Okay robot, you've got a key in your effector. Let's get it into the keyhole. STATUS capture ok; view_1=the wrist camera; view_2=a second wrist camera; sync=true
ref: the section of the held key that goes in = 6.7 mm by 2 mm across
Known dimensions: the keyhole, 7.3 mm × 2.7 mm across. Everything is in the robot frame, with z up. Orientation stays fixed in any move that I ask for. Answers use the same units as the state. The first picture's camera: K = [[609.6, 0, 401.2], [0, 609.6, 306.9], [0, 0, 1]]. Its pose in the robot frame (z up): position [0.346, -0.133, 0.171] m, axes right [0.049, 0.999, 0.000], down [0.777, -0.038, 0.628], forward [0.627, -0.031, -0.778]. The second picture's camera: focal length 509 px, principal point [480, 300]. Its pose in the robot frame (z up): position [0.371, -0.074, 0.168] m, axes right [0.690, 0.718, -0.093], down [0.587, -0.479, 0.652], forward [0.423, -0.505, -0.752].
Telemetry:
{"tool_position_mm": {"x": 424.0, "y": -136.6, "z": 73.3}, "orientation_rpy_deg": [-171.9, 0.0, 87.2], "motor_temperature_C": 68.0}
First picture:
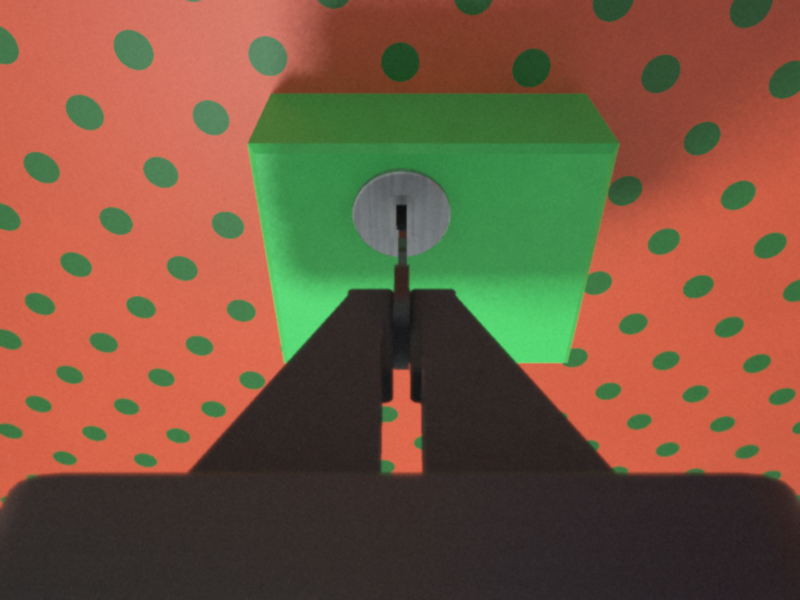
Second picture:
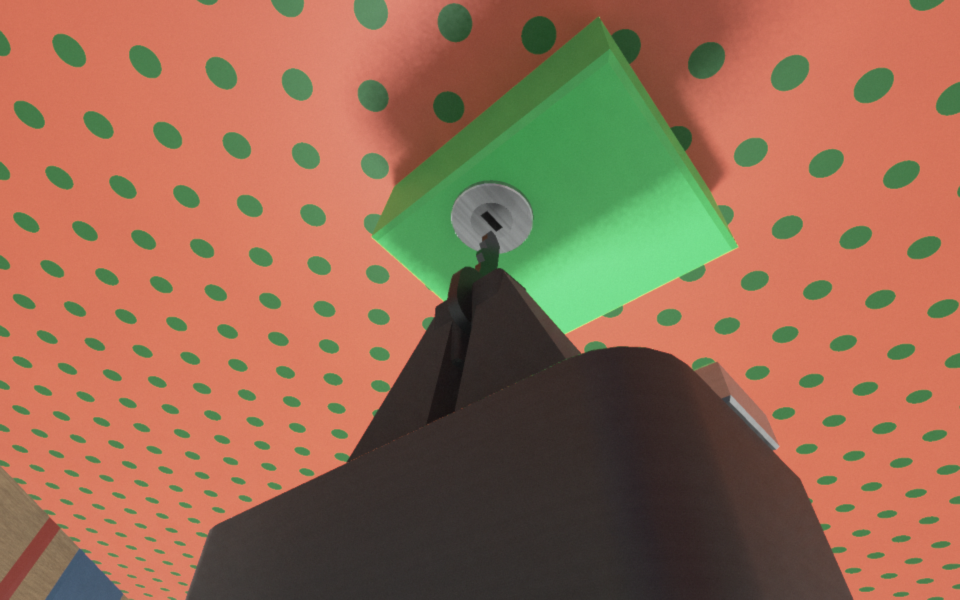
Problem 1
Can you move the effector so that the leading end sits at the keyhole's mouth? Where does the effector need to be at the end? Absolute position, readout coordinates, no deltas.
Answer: {"x": 424.0, "y": -136.9, "z": 65.9}
